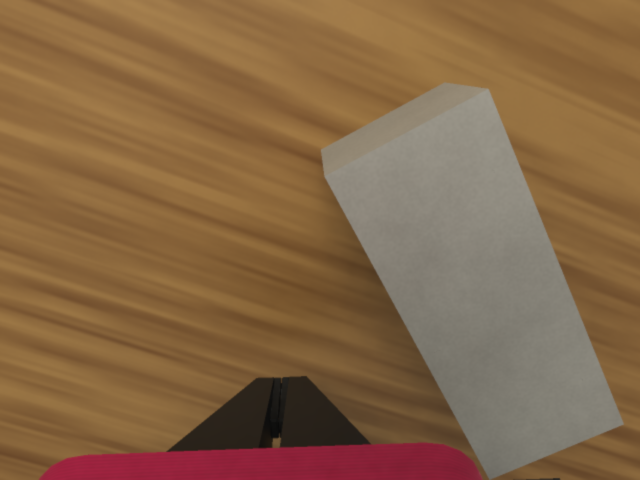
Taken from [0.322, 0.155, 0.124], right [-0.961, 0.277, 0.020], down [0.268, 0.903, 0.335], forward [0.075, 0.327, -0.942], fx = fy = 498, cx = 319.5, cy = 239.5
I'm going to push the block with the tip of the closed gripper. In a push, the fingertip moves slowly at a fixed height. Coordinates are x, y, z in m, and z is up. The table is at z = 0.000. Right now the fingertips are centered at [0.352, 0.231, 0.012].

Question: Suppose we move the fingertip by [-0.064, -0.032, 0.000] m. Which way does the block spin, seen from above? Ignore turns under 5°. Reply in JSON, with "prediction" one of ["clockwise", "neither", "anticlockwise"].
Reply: {"prediction": "clockwise"}

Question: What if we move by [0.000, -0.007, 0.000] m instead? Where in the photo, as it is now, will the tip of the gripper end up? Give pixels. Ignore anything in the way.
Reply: [274, 362]
